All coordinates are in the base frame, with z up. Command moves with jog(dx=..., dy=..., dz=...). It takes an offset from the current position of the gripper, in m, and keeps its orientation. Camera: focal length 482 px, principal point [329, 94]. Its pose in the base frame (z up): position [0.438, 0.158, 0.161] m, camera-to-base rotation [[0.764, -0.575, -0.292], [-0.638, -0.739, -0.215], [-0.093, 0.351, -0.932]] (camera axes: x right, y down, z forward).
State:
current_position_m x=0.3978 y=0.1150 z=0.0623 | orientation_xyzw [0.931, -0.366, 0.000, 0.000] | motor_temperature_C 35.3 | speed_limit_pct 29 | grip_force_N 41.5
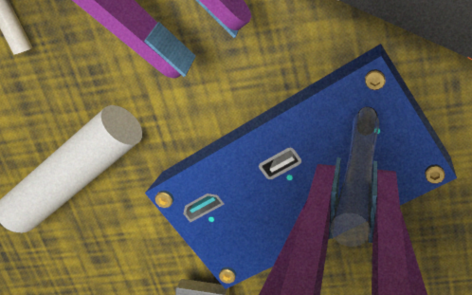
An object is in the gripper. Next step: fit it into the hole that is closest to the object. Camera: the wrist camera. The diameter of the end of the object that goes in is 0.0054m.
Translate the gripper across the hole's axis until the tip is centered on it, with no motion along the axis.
jog(dx=-0.0012, dy=-0.0015, dz=0.0000)
